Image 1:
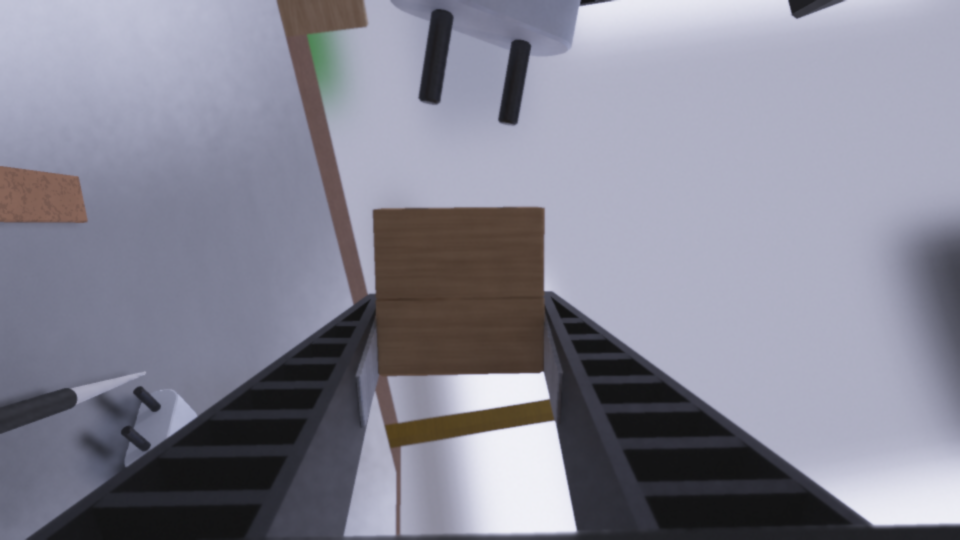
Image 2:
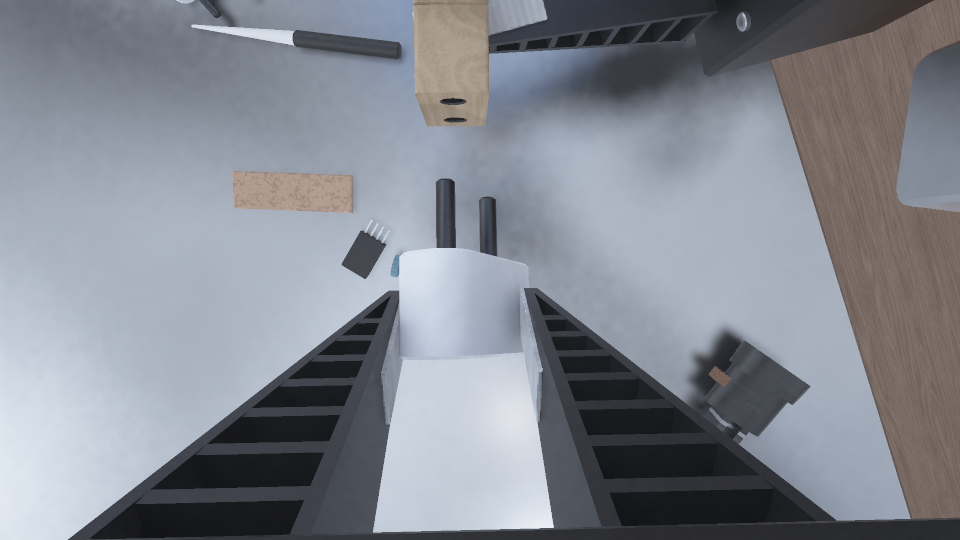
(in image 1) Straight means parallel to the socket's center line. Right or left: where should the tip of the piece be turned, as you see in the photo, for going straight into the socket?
right
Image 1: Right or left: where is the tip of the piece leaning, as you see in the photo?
left
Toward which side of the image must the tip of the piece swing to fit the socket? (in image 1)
Right
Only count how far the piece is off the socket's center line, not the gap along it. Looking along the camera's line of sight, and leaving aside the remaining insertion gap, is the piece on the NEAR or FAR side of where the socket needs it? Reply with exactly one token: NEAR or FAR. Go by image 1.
NEAR
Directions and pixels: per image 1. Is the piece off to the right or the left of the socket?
It's off to the right.
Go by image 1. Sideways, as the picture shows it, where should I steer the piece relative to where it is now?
Further left
